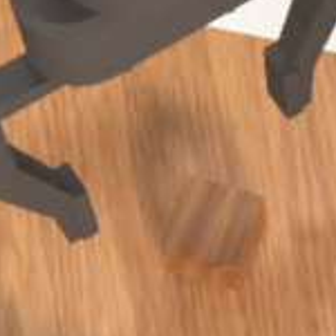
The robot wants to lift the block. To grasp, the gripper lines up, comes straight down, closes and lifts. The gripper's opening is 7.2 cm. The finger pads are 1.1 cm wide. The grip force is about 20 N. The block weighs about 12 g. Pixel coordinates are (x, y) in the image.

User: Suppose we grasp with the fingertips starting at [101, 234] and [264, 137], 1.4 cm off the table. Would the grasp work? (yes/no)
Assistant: no
